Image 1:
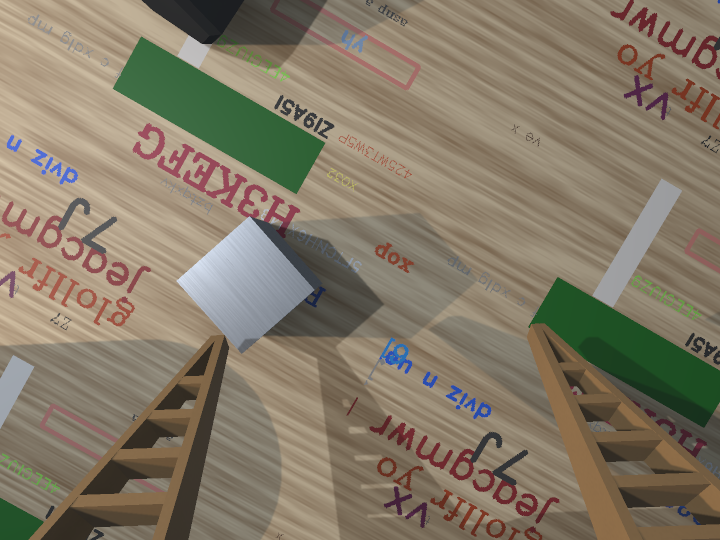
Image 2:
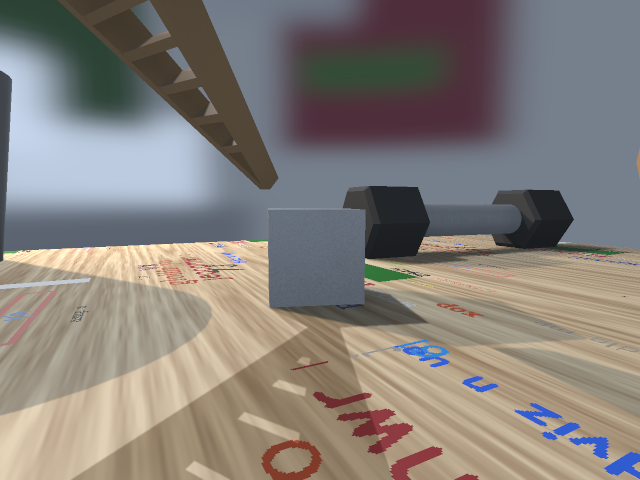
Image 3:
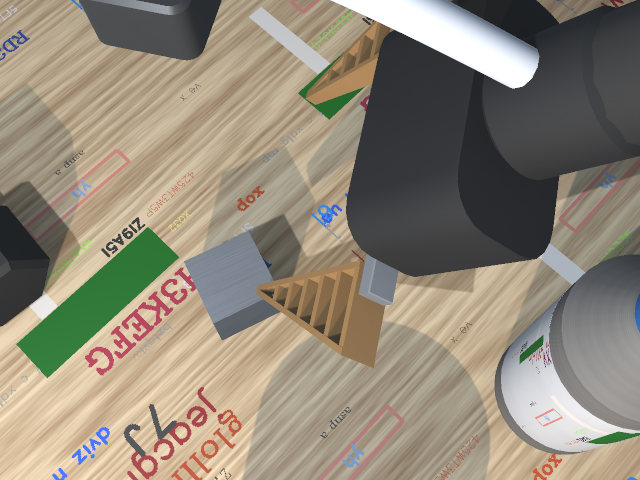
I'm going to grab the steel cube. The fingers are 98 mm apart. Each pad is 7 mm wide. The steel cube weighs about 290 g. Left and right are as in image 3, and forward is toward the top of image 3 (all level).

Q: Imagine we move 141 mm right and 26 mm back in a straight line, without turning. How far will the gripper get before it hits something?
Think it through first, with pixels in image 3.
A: Path of the gripper's tip: [288, 190] to [594, 242]
Height above the table: 43 mm to 43 mm
After 34 mm, the body of the gripper hits the bottle at [581, 277].
Answer: About 34 mm
